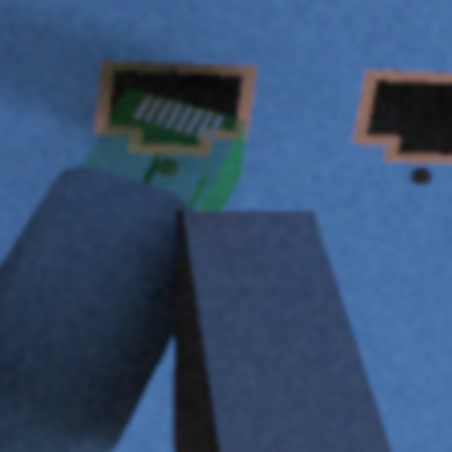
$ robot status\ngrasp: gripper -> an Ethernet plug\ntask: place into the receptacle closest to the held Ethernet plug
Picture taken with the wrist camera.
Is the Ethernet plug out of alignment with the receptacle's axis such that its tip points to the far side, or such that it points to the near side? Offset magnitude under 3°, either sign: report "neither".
Far side

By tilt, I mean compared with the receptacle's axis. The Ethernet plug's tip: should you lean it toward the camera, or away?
toward

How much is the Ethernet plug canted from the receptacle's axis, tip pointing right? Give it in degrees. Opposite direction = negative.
22.5

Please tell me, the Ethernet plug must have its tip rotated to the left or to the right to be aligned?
To the left.

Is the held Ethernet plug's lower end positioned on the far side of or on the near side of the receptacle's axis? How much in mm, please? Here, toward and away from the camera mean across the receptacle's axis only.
1.5 mm to the far side

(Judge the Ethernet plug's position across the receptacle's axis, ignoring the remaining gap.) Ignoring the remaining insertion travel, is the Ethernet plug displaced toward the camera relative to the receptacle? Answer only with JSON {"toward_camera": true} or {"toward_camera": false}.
{"toward_camera": false}
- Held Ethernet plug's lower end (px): x=185, y=130
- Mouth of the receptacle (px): x=175, y=100
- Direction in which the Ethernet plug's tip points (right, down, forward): [0.39, -0.53, 0.76]
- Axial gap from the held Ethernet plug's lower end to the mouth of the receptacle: 2.5 mm
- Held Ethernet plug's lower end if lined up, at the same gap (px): x=176, y=118
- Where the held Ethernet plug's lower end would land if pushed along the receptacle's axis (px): x=184, y=112
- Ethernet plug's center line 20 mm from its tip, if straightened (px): x=196, y=292
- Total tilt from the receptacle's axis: 23.0°
